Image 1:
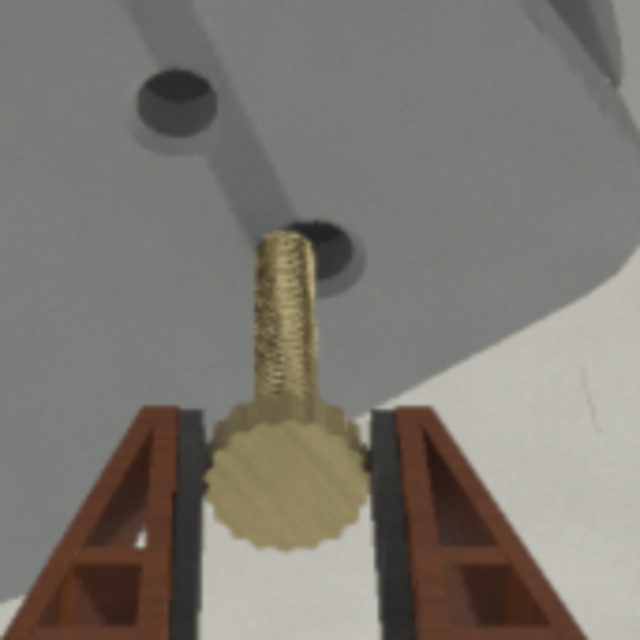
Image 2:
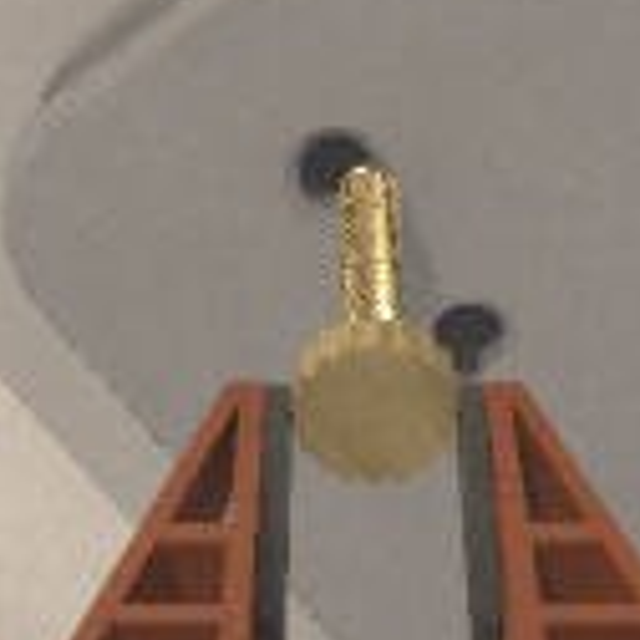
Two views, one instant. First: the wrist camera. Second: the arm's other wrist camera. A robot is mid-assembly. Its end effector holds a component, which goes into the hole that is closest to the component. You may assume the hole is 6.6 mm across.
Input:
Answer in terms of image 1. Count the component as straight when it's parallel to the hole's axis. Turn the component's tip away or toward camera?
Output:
toward
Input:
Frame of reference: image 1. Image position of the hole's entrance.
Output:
[314, 259]
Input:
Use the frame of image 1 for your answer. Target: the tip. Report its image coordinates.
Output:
[283, 254]
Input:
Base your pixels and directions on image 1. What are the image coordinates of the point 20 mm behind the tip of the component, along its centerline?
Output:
[285, 387]
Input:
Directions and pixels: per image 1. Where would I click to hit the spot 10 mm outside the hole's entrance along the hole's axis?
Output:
[317, 336]
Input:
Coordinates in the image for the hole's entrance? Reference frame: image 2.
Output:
[336, 177]
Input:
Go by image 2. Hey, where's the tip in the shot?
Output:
[368, 190]
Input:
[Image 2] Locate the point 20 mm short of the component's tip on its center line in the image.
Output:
[372, 318]
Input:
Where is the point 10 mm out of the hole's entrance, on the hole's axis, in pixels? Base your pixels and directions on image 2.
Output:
[336, 222]
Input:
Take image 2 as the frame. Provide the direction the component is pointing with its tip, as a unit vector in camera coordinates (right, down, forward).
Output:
[0.00, -0.58, 0.82]
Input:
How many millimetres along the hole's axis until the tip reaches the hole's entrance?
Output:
0.5 mm
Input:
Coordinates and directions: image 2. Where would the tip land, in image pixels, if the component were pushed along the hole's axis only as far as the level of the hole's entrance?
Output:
[368, 188]
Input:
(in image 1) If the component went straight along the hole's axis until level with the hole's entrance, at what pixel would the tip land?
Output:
[283, 250]
